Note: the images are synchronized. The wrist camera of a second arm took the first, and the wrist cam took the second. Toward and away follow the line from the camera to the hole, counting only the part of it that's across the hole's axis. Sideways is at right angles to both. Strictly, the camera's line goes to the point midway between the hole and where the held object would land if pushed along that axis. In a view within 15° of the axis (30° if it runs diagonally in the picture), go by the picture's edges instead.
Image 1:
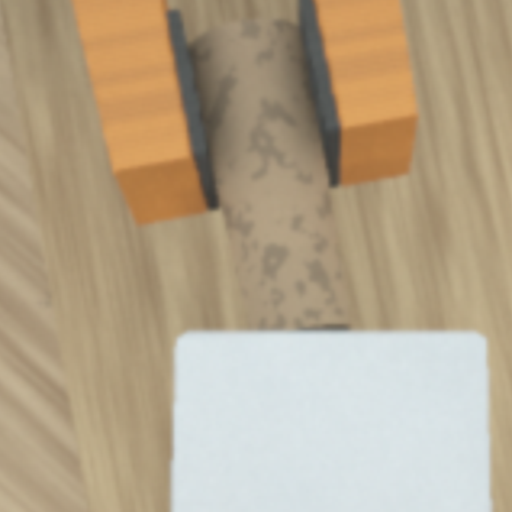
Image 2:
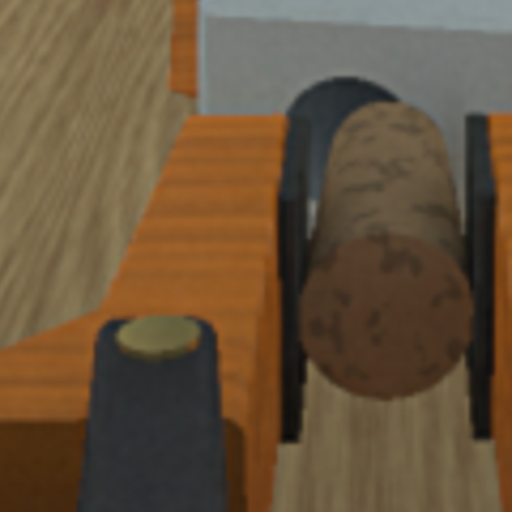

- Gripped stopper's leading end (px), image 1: (302, 337)
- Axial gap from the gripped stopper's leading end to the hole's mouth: 2.0 mm
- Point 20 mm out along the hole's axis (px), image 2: (294, 234)
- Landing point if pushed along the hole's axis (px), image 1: (302, 355)
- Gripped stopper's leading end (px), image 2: (388, 157)
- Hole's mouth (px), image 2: (349, 145)

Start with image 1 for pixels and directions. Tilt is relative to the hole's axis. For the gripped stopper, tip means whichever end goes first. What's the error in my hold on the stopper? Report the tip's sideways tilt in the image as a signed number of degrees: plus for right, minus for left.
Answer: 11°

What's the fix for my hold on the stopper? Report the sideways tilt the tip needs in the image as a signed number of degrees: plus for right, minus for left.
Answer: -11°
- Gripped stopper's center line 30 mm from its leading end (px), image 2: (386, 296)
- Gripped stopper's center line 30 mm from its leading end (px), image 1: (251, 73)
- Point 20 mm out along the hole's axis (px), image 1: (340, 174)
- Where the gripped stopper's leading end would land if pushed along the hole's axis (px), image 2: (393, 150)
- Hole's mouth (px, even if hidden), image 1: (340, 355)
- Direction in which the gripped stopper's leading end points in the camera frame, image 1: [0.21, 0.96, -0.21]

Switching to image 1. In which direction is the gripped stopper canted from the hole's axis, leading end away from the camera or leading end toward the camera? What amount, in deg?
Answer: Away, 1°

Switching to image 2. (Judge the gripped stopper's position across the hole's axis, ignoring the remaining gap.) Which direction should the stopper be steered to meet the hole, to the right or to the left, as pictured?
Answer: It should be steered to the left.

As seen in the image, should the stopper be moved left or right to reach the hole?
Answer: Left
